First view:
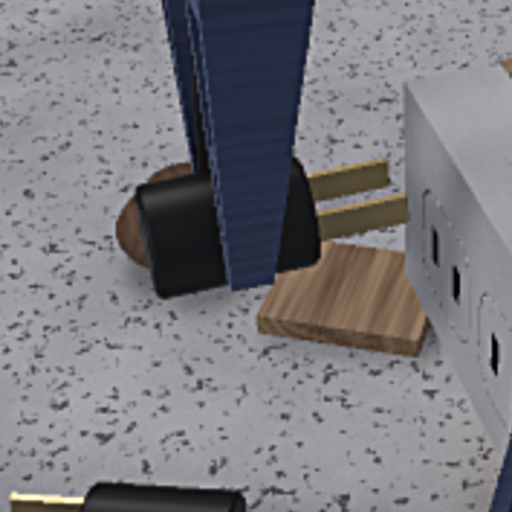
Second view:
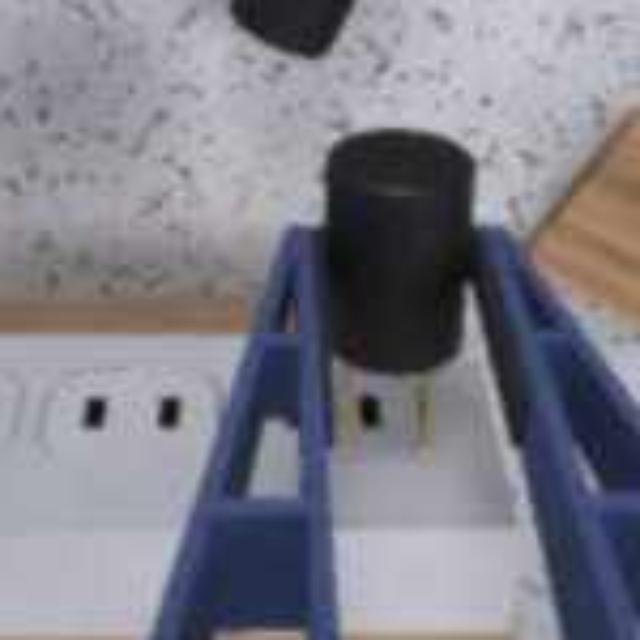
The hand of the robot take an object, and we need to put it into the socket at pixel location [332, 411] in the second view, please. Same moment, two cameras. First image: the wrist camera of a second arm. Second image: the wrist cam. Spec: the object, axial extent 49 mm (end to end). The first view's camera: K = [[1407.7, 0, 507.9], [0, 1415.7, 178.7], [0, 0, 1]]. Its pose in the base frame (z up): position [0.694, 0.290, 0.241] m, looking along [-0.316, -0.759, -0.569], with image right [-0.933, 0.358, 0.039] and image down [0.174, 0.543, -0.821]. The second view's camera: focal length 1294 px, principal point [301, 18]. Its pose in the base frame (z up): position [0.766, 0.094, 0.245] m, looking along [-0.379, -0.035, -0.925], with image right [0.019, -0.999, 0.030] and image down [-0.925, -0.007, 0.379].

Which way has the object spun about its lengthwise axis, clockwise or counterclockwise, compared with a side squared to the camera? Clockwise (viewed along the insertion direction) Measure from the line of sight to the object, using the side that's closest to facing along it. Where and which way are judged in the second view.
Counterclockwise

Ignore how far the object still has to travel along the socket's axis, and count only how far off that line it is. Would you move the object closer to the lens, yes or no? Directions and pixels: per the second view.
No

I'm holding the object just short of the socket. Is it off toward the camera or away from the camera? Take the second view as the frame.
It's off toward the camera.

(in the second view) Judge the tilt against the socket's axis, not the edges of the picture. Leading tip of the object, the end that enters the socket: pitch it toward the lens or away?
Away

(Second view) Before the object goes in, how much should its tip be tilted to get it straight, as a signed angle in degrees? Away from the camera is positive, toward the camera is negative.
+2°

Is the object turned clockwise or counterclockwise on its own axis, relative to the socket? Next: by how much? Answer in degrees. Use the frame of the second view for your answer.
0°

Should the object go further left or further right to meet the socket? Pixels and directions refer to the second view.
left
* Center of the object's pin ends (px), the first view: [398, 189]
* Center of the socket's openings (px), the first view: [445, 266]
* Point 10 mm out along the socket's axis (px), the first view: [398, 275]
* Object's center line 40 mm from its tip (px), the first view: [195, 232]
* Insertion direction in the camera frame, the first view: [0.93, -0.17, 0.32]
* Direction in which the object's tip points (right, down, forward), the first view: [0.94, -0.20, 0.29]
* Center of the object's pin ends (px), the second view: [385, 436]
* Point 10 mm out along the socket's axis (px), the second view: [334, 363]
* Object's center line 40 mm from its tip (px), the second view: [398, 213]
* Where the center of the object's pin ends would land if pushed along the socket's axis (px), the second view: [383, 474]
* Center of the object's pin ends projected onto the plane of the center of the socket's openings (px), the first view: [434, 182]
